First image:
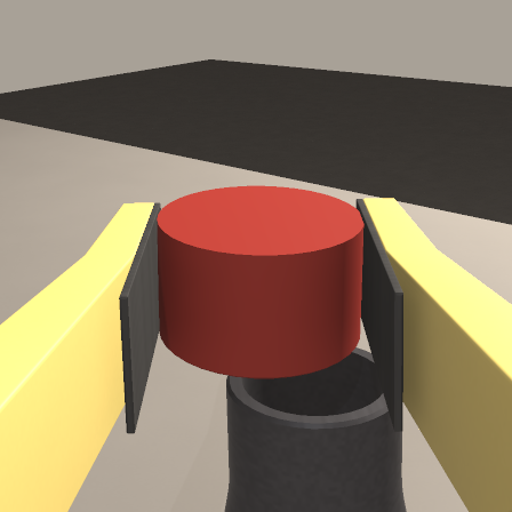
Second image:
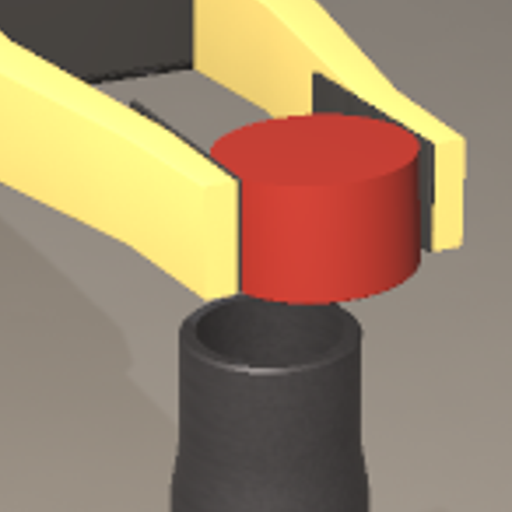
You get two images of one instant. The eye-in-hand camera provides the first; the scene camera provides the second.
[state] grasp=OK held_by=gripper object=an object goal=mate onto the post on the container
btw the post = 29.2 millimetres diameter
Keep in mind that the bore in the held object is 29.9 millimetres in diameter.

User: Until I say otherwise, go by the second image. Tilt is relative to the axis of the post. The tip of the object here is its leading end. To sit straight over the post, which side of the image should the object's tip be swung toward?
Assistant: Left
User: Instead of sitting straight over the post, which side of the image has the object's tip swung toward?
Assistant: Right
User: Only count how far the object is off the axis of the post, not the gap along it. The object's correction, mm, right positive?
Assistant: -7.5 mm
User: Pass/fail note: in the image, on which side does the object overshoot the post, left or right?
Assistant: Right
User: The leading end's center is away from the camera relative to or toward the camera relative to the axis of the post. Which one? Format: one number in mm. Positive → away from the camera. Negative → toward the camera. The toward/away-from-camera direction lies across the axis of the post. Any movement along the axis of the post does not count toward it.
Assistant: 4.7
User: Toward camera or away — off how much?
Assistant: 4.7 mm away from the camera.
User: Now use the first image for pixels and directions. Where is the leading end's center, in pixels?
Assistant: [259, 328]
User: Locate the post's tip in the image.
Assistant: [313, 378]
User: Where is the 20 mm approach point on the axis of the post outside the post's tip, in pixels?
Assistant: [311, 264]
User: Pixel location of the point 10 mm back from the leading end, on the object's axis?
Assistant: [259, 271]
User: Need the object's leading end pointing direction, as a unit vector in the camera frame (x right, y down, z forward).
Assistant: [0.00, 0.98, 0.20]
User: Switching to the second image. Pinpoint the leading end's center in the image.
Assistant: [318, 262]
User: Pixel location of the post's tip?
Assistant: [270, 328]
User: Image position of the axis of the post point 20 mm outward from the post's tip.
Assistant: [271, 211]
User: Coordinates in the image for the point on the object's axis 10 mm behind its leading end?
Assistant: [316, 204]
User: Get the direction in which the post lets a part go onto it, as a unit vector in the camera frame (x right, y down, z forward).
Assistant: [-0.02, 0.96, 0.28]
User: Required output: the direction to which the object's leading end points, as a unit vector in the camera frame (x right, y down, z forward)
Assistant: [0.02, 0.96, 0.27]
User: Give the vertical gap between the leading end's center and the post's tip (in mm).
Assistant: 9.3
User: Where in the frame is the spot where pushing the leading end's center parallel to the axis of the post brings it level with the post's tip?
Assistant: [317, 316]
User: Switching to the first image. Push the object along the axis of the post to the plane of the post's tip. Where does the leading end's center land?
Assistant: [260, 380]
